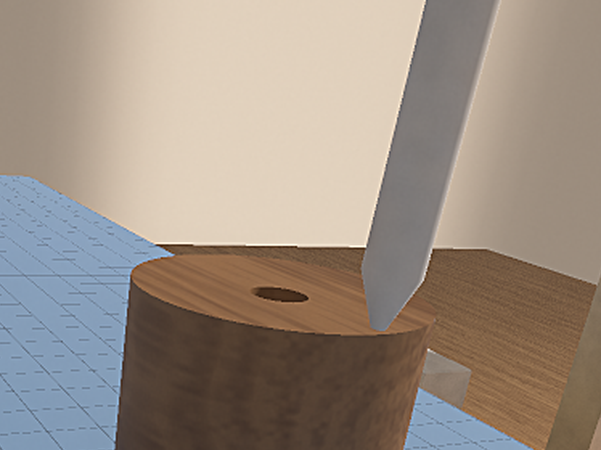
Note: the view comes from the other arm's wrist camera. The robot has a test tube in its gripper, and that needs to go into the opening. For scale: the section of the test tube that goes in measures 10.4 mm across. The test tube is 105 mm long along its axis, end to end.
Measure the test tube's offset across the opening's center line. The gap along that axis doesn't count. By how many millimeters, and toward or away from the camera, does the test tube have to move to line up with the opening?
23.1 mm away from the camera.

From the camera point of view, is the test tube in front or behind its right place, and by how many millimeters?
In front, 23.1 mm

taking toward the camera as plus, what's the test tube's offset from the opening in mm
+23.1 mm

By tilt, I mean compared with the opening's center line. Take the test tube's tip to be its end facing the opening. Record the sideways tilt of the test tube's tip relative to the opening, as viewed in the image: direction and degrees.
Left, 2°

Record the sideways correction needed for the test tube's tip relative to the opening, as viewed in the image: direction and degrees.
Right, 2°

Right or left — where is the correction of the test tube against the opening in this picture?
Left

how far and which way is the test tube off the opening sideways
18.6 mm right
